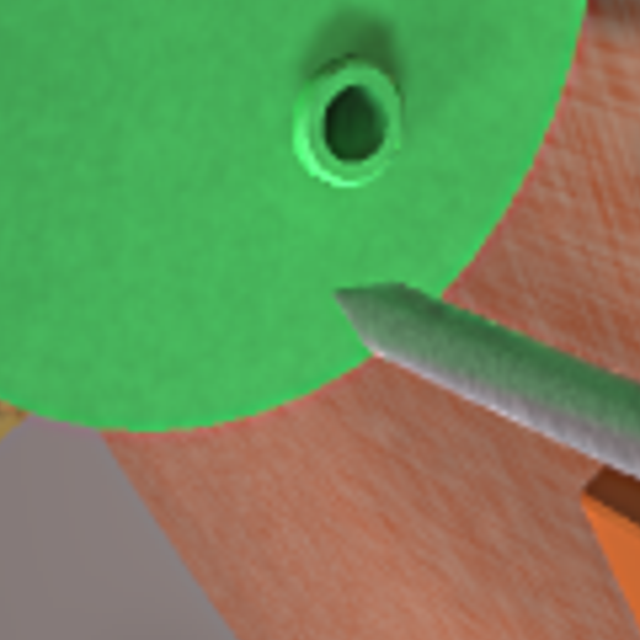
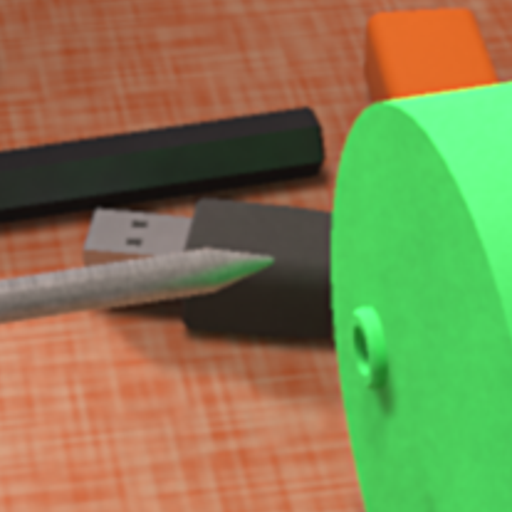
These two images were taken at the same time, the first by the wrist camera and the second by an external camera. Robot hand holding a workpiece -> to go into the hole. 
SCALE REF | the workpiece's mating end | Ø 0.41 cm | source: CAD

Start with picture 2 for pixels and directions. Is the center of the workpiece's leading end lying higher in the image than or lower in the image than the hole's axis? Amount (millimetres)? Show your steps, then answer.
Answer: Tip at [272, 260], hole at [361, 349]
Gap along the axis ≈ 7.5 mm
Pushed straight in, it lands at [347, 248]
Its miss has a component of 102.6 px toward the top of the picture
Scale that way ≈ 10.4 px/mm
Offset = 102.6 / 10.4 = 9.9 mm
Answer: Higher, 9.9 mm

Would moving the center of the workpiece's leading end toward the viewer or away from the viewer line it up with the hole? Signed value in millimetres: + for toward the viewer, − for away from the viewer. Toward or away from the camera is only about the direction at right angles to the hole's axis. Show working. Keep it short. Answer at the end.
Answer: Picture 2: tip at [272, 260], hole at [361, 349]
Picture 1: tip at [337, 294], hole at [355, 123]
Let g be the gap along the axis, d the offset away from picture 2's camera, and s the offset downward in picture 2
s ≈ -9.9 mm
In picture 2 it looks 6.8 mm out along the axis: 0.97 g + 0.26 d + 0.01 s = 6.8
In picture 1 it looks 1.2 mm out along the axis: 0.47 g + 0.88 d + 0.11 s = 1.2
Solving: g = 7.5 mm, d = -1.4 mm
Answer: -1.4

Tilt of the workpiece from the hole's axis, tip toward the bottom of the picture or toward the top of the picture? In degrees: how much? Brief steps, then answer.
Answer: Tip at [272, 260]
20 mm back along its center line: [66, 292]
If it were straight, that would be at [67, 293]
The difference has a component of 1.7 px toward the top of the picture
At about 10.65 px/mm, that's 1.7 / 10.65 = 0.2 mm
Its tail end leans asin(0.2 / 20) = 1° that way, so its tip points toward the bottom of the picture
Answer: Down, 1°
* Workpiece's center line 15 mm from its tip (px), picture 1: [473, 356]
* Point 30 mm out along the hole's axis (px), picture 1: [633, 195]
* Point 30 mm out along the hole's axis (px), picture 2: [56, 402]
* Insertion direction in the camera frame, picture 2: [0.97, -0.15, 0.21]
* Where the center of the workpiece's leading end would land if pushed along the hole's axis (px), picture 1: [286, 271]
